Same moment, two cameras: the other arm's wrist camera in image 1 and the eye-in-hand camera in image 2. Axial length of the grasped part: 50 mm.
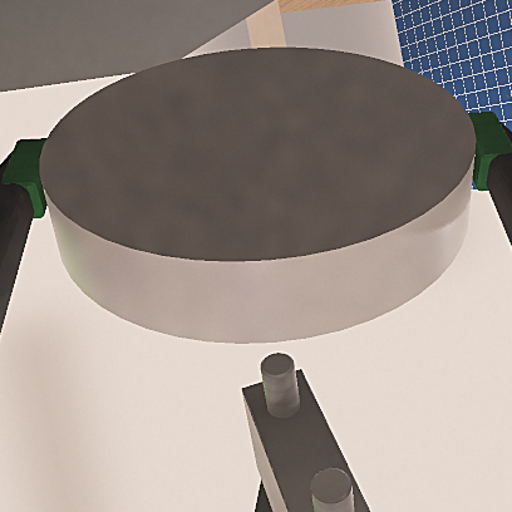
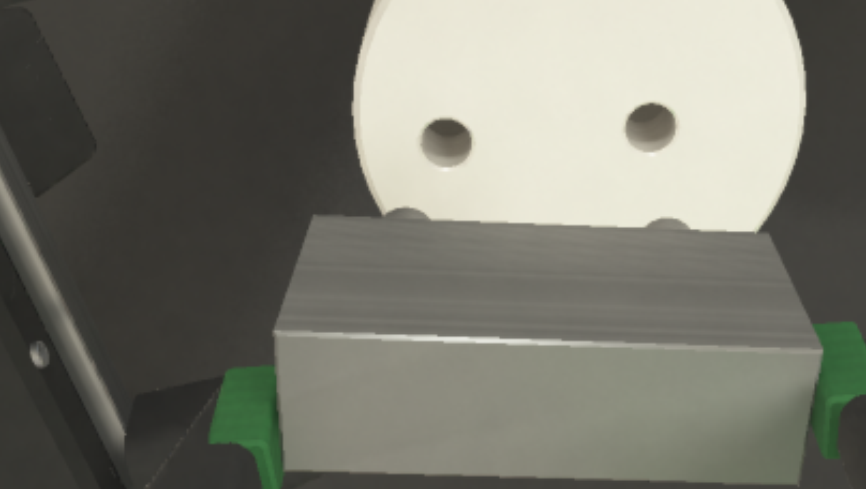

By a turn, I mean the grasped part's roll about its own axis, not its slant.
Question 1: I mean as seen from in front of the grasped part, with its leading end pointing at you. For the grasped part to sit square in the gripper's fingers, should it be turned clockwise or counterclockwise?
clockwise
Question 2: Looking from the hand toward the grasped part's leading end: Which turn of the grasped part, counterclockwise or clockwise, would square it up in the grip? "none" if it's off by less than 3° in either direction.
counterclockwise
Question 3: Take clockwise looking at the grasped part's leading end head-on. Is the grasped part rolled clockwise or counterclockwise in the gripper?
counterclockwise
